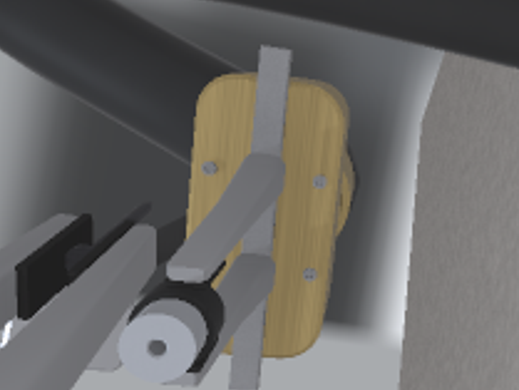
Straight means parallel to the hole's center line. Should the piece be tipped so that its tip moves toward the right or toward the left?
Its tip should move toward the left.
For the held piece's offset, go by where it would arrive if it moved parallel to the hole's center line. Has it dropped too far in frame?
No
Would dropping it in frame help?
Yes
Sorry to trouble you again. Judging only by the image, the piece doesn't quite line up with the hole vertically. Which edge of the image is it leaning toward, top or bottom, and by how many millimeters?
Top, 29.3 mm
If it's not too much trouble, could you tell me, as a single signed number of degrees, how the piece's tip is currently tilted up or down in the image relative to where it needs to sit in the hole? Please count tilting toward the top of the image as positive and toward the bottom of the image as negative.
+9.8°
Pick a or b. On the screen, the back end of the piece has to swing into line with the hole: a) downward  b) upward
b
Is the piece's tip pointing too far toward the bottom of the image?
No
